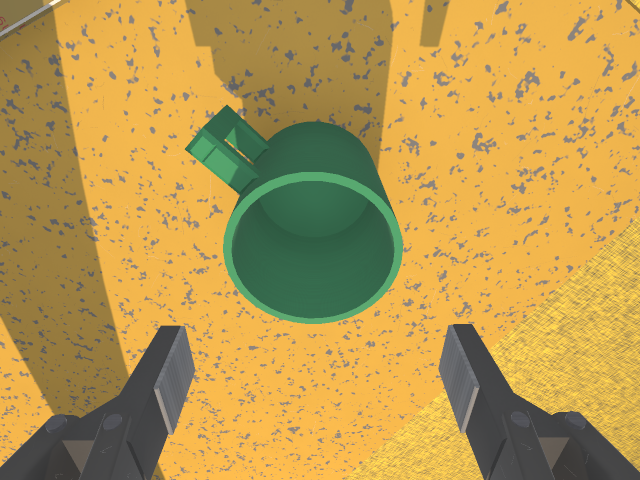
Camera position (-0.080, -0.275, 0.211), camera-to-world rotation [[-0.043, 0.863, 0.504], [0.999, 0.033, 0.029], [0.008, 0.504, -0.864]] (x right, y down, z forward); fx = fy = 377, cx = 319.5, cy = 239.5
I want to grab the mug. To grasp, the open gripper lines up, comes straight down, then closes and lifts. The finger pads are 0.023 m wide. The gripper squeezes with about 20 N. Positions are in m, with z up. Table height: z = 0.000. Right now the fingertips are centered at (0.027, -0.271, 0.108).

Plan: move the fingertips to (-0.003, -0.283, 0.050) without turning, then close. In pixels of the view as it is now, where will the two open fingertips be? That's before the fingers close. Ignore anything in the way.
(191, 208) and (394, 207)

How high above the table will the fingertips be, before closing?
0.050 m

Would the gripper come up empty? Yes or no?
No

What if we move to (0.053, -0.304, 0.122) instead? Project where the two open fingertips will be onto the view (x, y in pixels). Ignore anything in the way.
(99, 422) and (351, 421)

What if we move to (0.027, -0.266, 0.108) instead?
(203, 348) and (454, 347)

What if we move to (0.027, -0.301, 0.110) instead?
(109, 348) and (364, 347)

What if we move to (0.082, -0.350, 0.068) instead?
(76, 361) and (253, 360)

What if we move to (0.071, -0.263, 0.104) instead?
(224, 412) and (437, 410)

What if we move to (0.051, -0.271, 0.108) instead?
(198, 389) and (430, 388)

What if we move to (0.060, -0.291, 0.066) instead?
(183, 331) and (367, 330)
